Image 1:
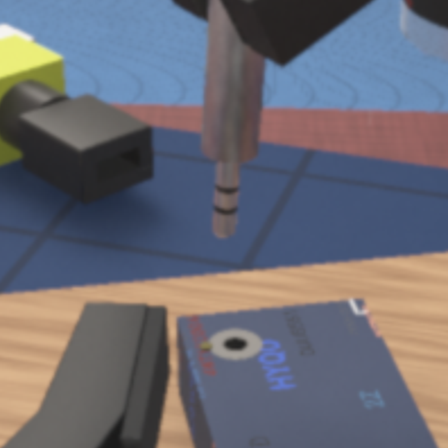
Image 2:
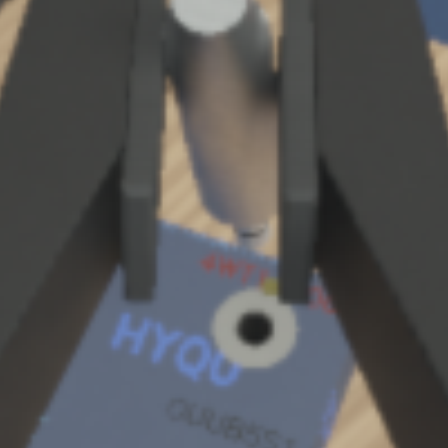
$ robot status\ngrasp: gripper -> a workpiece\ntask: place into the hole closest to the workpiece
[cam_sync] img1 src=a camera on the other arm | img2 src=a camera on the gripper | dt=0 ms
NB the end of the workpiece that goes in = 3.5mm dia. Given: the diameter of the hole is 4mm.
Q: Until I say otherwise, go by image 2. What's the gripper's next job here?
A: Tilt the workpiece's back end 3° to the right and 3° away from the viewer, pivoting on its lower end. Move the workpiece 2.1 mm toward the viewer. Then guide it straight in.
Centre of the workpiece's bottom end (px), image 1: (223, 233)
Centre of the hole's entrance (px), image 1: (235, 344)
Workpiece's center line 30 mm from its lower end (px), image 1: (237, 45)
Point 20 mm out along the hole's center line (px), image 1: (235, 236)
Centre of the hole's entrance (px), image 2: (255, 328)
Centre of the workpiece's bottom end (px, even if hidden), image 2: (252, 234)
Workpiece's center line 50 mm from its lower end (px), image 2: (212, 15)
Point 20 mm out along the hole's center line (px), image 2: (251, 258)
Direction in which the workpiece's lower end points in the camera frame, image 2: [0.07, 0.37, 0.93]
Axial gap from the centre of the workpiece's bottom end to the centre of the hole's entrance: 21.0 mm
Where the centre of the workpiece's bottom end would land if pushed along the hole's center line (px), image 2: (256, 309)
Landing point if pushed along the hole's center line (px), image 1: (224, 347)
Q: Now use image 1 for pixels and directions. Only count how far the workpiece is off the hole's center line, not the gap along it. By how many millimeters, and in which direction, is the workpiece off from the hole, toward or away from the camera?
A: 1.0 mm toward the camera
